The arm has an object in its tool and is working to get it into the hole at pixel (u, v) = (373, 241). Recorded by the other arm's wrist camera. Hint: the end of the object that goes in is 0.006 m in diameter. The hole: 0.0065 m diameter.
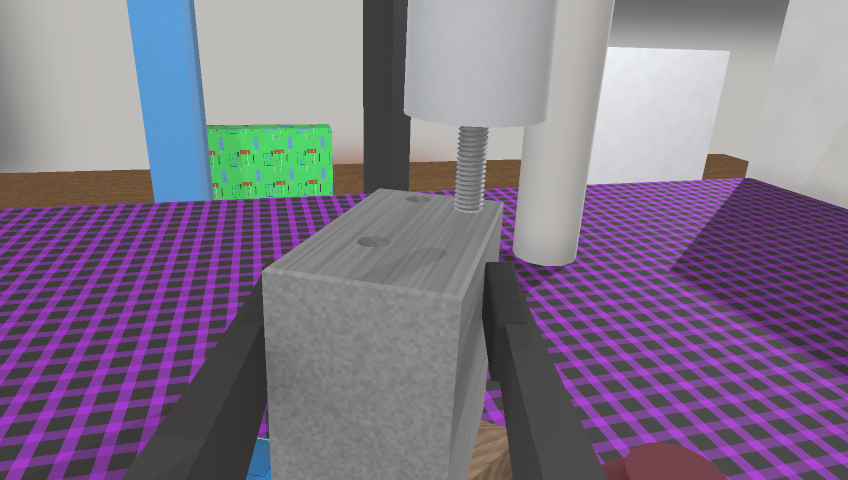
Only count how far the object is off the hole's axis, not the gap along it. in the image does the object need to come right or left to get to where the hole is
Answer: left
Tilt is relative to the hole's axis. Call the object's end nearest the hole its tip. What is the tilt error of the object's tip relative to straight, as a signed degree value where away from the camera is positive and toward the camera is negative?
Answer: +3°
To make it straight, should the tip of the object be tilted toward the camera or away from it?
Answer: The tip should be tilted 3° toward the camera.
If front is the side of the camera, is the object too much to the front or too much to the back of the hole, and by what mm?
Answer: Too much to the back, 5.7 mm.
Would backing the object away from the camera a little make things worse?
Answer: Yes
